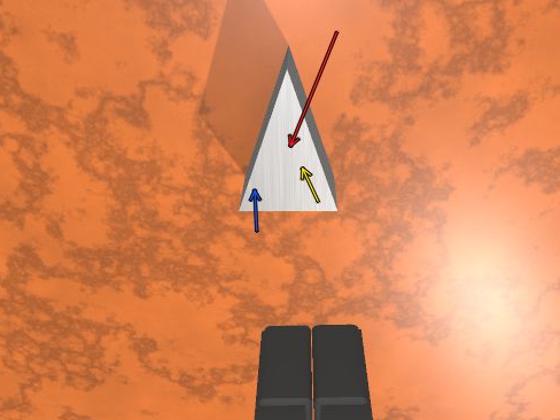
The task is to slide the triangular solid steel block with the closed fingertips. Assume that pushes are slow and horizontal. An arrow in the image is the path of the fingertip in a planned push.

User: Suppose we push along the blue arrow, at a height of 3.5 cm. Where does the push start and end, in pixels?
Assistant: From (256, 231) to (254, 190)

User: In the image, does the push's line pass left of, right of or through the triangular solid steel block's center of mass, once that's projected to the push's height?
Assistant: Left of it

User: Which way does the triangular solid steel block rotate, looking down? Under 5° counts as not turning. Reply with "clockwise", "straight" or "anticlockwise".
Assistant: clockwise
